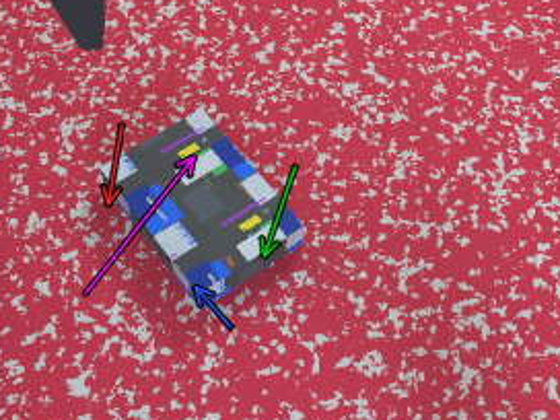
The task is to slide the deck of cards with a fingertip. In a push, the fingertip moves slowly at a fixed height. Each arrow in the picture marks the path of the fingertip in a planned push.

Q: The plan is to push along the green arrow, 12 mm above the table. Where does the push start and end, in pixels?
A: From [295, 166] to [264, 256]

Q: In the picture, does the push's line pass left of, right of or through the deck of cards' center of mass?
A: Right of it

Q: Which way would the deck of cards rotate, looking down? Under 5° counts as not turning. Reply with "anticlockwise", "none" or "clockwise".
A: clockwise
